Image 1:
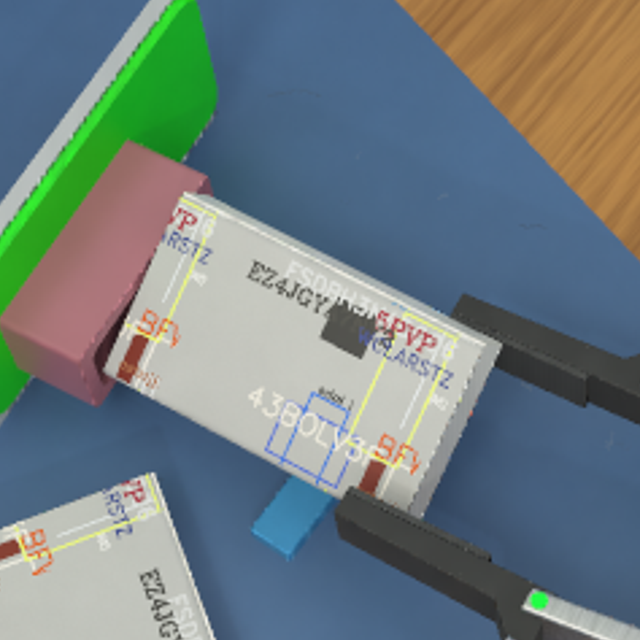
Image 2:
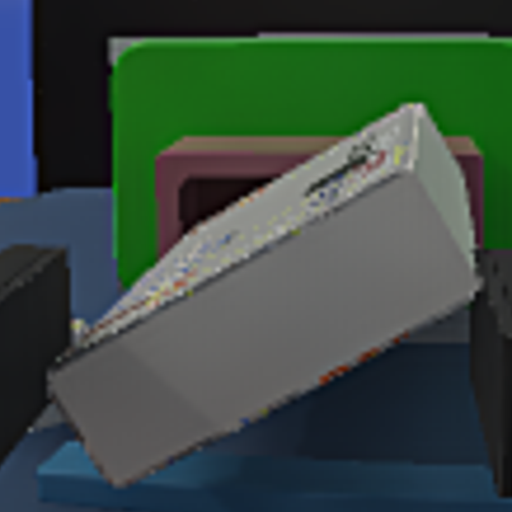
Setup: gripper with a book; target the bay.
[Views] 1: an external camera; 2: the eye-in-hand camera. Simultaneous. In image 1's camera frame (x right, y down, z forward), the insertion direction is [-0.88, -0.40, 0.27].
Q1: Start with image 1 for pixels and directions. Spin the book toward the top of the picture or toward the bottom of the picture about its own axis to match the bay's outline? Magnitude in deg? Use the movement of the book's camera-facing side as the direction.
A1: Up, 30°
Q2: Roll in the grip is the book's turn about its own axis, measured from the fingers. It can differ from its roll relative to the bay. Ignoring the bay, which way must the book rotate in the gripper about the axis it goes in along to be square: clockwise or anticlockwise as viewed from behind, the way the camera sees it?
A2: clockwise
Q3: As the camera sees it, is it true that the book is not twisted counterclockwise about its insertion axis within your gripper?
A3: No
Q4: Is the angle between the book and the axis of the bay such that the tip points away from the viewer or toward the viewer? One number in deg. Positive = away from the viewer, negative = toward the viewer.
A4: 1
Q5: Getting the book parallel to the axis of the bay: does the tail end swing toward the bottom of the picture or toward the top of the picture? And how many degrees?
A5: Up, 2°
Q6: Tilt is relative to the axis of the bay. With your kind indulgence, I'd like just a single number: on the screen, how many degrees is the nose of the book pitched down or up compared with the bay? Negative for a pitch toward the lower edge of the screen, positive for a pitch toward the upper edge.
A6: +2°
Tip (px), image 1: (155, 283)
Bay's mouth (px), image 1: (153, 291)
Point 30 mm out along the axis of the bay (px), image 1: (242, 335)
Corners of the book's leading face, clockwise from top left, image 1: (182, 191), (209, 195), (130, 372), (101, 373)
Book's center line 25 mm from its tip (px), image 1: (229, 321)
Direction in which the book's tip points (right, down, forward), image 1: [-0.86, -0.42, 0.28]
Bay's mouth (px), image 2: (318, 225)
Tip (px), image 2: (322, 206)
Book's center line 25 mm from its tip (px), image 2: (310, 229)
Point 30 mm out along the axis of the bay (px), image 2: (308, 256)
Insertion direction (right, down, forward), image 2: [0.01, -0.12, 0.99]
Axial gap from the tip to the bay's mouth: 0.0010 m
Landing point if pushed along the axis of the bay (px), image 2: (323, 205)
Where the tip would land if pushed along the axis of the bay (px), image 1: (152, 282)
